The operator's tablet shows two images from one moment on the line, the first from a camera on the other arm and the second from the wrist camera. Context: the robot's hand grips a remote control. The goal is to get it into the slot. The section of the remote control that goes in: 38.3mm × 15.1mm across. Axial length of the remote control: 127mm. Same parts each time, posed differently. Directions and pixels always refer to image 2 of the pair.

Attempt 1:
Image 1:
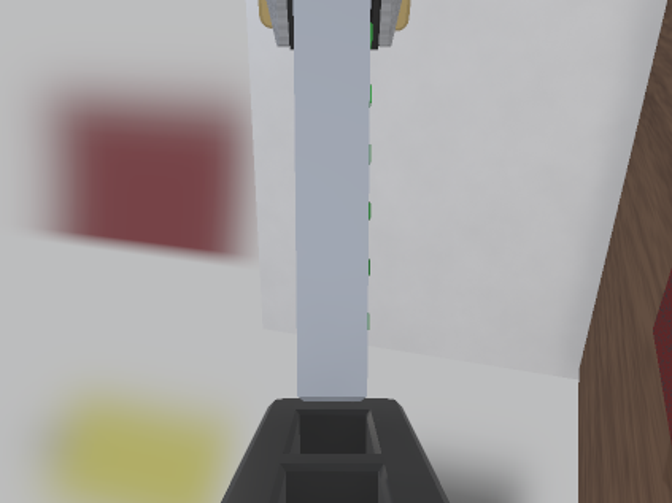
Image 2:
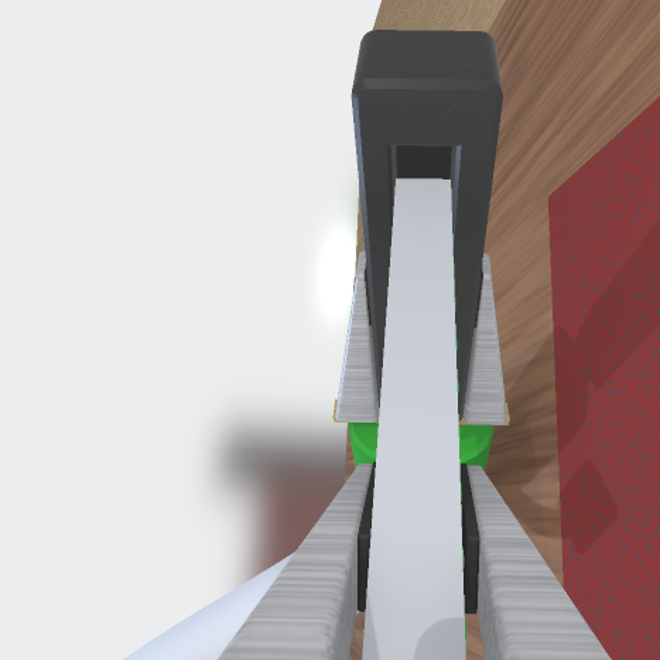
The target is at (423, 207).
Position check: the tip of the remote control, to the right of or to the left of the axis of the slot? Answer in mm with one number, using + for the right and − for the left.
0.0

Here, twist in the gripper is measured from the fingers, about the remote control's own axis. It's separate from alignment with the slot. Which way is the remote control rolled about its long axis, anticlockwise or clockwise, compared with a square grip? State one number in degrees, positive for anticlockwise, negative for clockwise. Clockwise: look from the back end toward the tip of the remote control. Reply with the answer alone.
0.0

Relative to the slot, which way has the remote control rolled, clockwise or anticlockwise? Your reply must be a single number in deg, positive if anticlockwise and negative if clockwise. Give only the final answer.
0.0
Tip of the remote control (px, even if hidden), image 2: (422, 229)
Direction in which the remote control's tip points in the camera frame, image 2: [0.02, -0.78, 0.63]

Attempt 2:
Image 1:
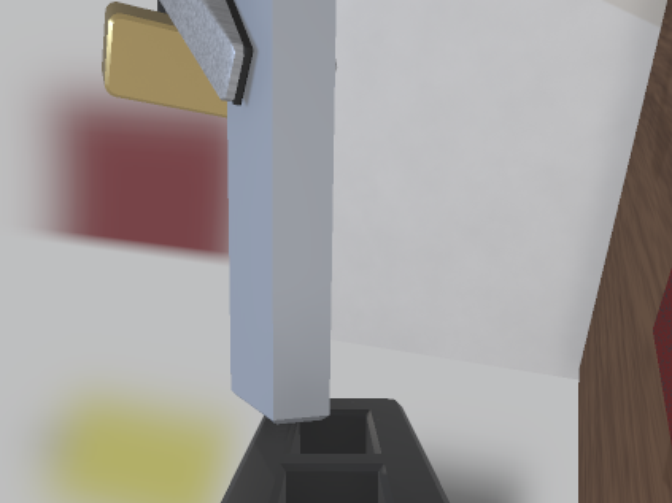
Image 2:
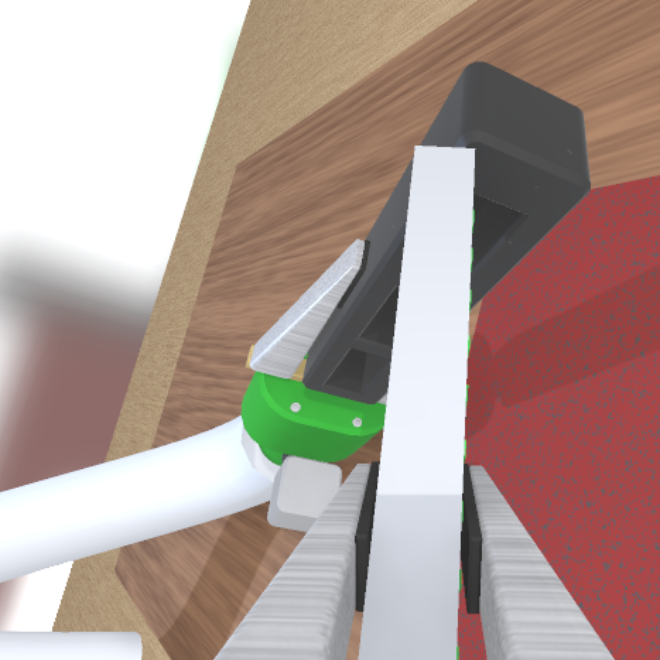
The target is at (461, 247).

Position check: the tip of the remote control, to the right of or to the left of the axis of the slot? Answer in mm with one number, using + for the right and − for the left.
-6.7

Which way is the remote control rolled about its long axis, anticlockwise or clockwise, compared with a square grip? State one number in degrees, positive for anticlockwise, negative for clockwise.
0.4

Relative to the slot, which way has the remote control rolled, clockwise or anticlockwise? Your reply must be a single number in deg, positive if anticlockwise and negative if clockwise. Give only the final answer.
24.4
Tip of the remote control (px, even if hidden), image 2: (442, 196)
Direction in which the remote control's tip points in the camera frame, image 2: [0.08, -0.87, 0.49]

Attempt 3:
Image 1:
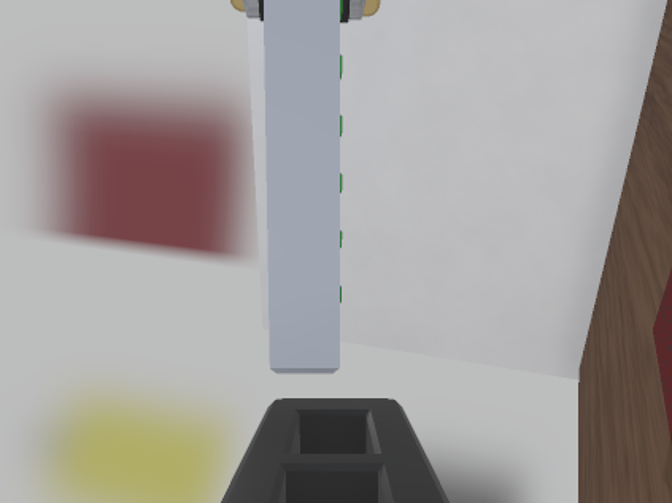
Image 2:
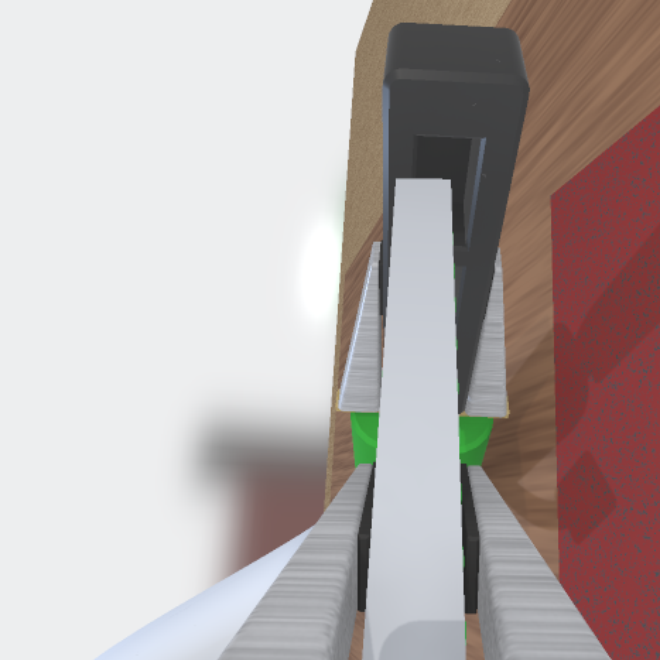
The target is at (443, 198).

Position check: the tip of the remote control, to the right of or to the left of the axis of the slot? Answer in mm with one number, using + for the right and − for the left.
-6.6

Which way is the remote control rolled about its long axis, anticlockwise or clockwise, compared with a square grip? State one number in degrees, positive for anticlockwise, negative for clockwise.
0.0

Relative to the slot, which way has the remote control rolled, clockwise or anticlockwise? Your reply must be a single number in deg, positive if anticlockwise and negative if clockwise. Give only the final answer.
2.3
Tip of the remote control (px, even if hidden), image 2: (422, 229)
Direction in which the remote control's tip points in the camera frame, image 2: [0.02, -0.78, 0.63]

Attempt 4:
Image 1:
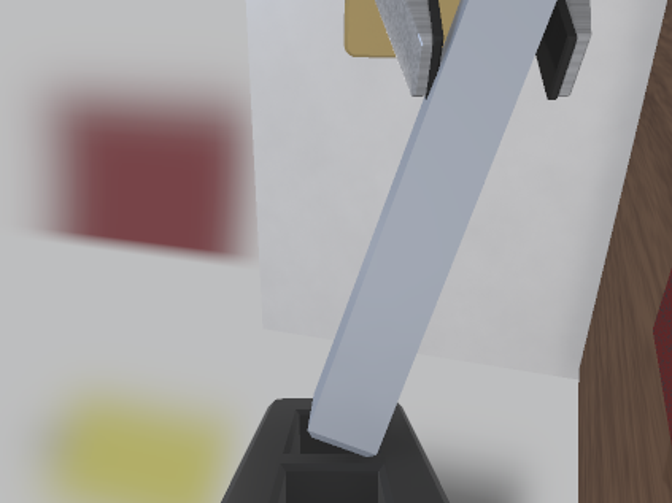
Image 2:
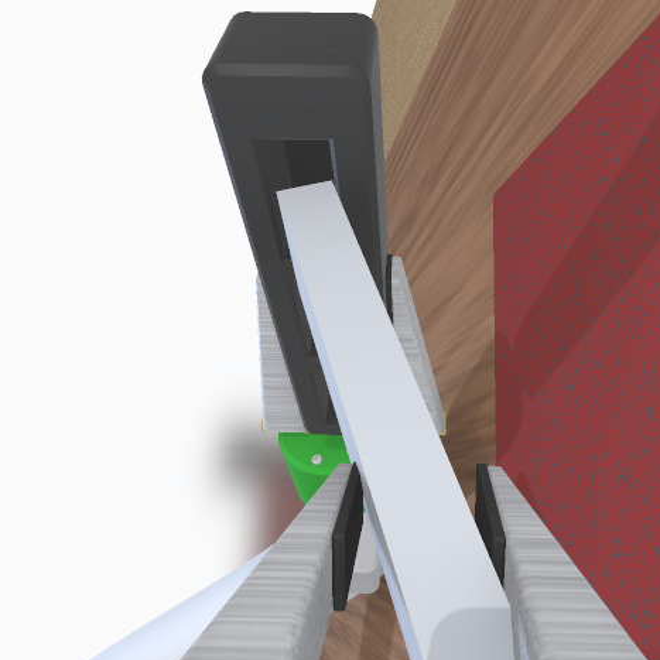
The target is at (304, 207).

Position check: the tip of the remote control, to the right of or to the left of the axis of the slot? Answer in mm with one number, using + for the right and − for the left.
4.0

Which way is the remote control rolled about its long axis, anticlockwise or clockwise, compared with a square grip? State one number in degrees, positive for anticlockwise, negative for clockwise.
-0.1

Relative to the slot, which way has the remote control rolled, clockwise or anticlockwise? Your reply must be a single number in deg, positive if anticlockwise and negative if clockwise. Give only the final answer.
0.0
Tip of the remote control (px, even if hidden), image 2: (312, 236)
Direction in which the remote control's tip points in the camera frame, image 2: [-0.33, -0.74, 0.58]

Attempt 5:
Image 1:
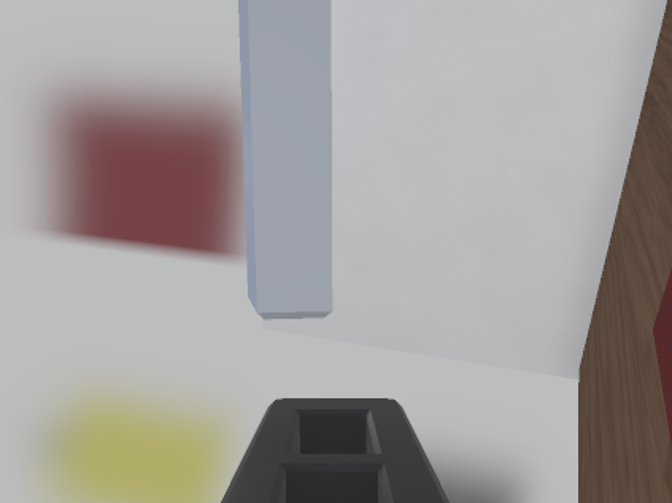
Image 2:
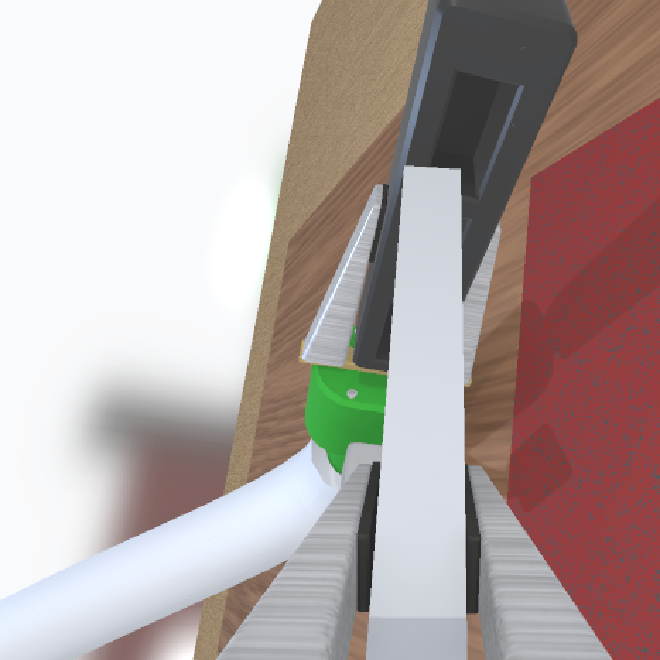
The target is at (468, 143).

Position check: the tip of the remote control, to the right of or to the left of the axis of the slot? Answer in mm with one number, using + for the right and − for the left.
-12.7

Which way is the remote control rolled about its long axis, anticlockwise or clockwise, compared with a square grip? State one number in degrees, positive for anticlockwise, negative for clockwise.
-2.4

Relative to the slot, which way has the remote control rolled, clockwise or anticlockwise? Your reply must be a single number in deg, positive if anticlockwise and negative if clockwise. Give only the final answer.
10.2
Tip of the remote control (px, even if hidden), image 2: (428, 217)
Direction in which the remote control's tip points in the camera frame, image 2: [0.04, -0.81, 0.58]
